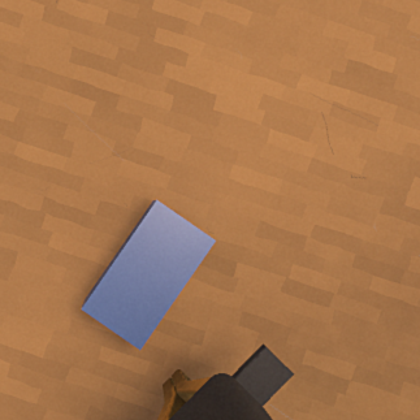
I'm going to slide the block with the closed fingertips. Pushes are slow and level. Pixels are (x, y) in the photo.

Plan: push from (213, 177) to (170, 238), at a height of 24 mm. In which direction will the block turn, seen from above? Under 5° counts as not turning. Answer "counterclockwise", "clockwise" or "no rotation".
no rotation
